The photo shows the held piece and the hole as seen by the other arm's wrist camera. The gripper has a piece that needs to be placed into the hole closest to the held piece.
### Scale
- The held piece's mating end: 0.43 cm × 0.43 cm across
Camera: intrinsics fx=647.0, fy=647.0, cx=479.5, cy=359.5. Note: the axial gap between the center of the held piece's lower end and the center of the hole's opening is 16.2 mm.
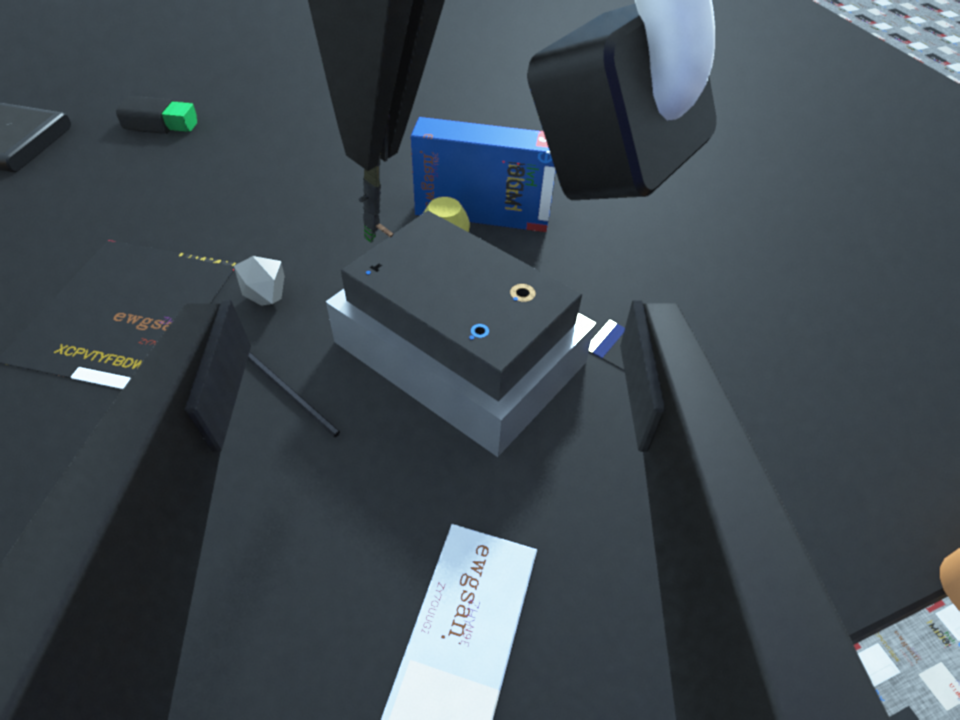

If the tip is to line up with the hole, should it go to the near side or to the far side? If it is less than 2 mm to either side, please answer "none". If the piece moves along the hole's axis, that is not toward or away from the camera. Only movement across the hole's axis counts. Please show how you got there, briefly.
Tip at (371, 238), hole at (376, 267)
Gap along the axis ≈ 16.2 mm
Pushed straight in, it lands at (374, 266)
Its miss has a component of 0.6 px to the far side
Scale that way ≈ 1.5 px/mm
Offset = 0.6 / 1.5 = 0.4 mm
Answer: none
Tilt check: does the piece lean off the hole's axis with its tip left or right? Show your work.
Tip at (371, 238)
30 mm back along its center line: (371, 184)
If it were straight, that would be at (363, 177)
The difference has a component of 7.4 px right
At about 2.59 px/mm, that's 7.4 / 2.59 = 2.9 mm
Its top leans asin(2.9 / 30) = 6° that way, so its tip points left
Answer: left
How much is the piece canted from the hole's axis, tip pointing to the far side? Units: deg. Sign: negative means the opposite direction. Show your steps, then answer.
If it were straight, the piece would be seen about 51° from end-on
It's seen about 44° from end-on
Its top leans 51 - 44 = 7° to the near side, so its tip points to the far side
Answer: 7
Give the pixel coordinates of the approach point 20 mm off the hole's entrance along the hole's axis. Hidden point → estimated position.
(372, 231)
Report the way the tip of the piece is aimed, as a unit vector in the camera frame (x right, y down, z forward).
[-0.15, 0.55, 0.82]
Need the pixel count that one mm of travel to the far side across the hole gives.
1.5
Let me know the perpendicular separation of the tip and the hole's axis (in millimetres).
1.0 mm
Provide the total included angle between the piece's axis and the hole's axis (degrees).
9°
